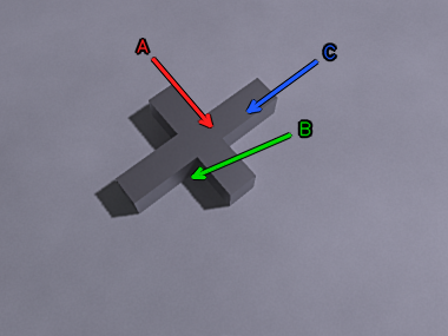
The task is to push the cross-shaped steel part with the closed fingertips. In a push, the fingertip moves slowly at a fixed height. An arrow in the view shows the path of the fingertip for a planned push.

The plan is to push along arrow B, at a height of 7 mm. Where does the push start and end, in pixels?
From (289, 135) to (193, 176)

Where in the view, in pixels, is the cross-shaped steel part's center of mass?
(200, 143)

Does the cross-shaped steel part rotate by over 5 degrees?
Yes
